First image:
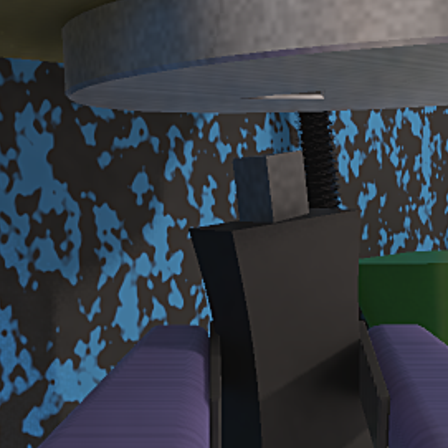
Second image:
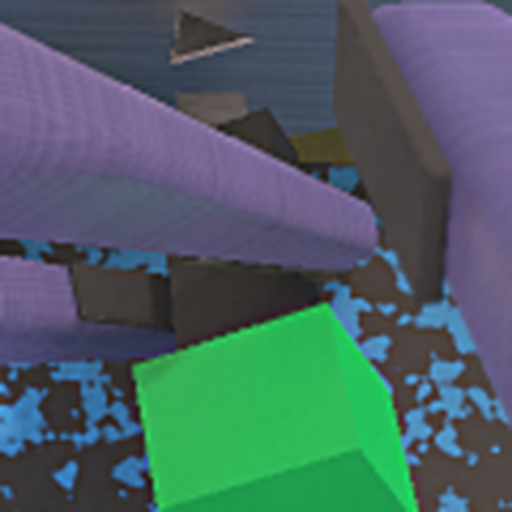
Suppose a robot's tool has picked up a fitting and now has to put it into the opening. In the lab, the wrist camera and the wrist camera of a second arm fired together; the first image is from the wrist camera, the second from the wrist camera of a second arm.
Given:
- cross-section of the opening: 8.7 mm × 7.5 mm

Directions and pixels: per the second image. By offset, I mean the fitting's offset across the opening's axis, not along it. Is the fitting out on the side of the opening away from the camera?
Yes
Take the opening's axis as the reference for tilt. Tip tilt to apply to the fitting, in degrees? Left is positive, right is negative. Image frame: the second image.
-5°
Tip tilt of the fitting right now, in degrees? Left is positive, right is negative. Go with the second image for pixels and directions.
+5°
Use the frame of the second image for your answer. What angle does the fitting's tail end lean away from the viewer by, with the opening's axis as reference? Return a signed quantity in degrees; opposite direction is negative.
-1
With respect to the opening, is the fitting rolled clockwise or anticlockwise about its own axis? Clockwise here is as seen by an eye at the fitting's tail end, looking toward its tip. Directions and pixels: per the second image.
anticlockwise
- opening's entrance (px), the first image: (295, 95)
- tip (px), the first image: (266, 154)
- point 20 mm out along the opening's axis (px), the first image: (303, 300)
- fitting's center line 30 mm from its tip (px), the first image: (299, 443)
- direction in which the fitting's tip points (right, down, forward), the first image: [-0.12, -0.98, -0.15]
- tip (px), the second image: (205, 103)
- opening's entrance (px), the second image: (200, 38)
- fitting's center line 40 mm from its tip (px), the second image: (275, 440)
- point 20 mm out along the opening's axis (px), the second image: (215, 200)
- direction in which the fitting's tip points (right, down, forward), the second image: [-0.08, -0.78, 0.63]
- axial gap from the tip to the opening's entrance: 5.5 mm
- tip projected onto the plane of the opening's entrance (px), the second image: (202, 61)
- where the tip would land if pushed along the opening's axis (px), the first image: (264, 99)
